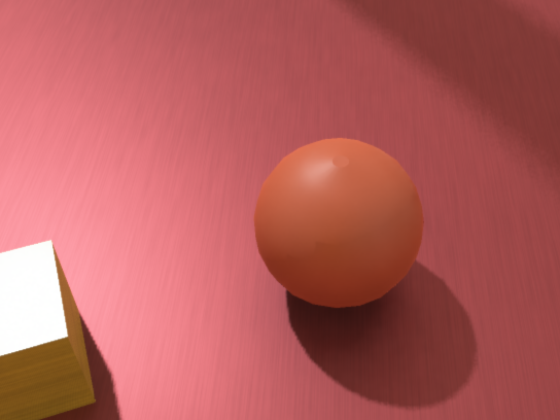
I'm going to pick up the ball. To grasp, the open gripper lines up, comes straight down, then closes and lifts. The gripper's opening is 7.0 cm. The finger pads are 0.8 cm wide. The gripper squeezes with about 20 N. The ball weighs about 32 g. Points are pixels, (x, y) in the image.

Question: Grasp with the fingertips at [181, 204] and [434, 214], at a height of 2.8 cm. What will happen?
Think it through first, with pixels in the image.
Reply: Way in: clear.
The fingers overlap it by 1.9 cm from their tips.
Width at the pads: 4.5 cm
Once gripped, the pads press on it about 10° from head-on.
Weight: about 32 g
Center of mass: [338, 222], 0.0 cm horizontally from the middle of where it's gripped
The pads can hold that.
Answer: It's held firmly, and lifts cleanly.
